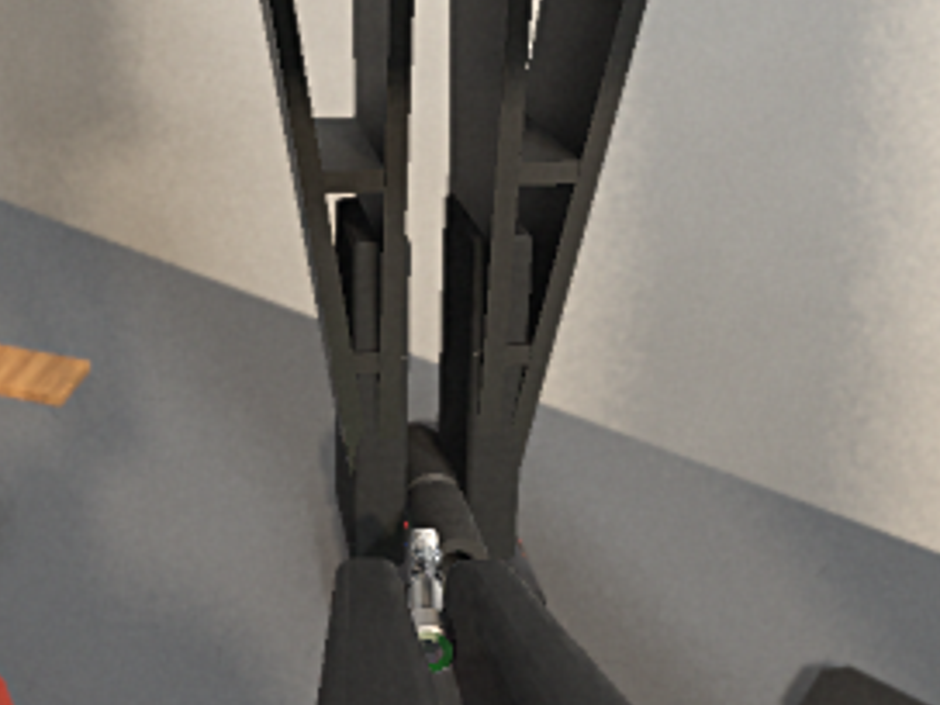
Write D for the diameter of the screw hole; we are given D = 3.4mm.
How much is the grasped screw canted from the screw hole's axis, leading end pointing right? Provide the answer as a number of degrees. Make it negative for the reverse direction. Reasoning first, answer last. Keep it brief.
Leading end at (423, 540)
10 mm back along its center line: (426, 602)
If it were straight, that would be at (446, 606)
The difference has a component of 16.9 px left
At about 11.1 px/mm, that's 16.9 / 11.1 = 1.5 mm
Its tail end leans asin(1.5 / 10) = 9° that way, so its leading end points right
Answer: 9

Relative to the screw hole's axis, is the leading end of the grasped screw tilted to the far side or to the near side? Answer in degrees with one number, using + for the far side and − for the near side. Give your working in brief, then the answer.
If it were straight, the grasped screw would be seen about 37° from end-on
It's seen about 32° from end-on
Its tail end leans 37 - 32 = 5° to the near side, so its leading end points to the far side
Answer: 5

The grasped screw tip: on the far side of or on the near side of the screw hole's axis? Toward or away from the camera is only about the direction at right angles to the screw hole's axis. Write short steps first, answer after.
Leading end at (423, 540), screw hole at (457, 567)
Gap along the axis ≈ 3.4 mm
Pushed straight in, it lands at (417, 520)
Its miss has a component of 57.3 px to the near side
Scale that way ≈ 8.24 px/mm
Offset = 57.3 / 8.24 = 7.0 mm
Answer: Near side

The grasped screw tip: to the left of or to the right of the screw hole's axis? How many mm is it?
Left, 2.3 mm
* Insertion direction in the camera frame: [-0.05, -0.31, 0.95]
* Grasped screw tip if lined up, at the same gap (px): (464, 588)
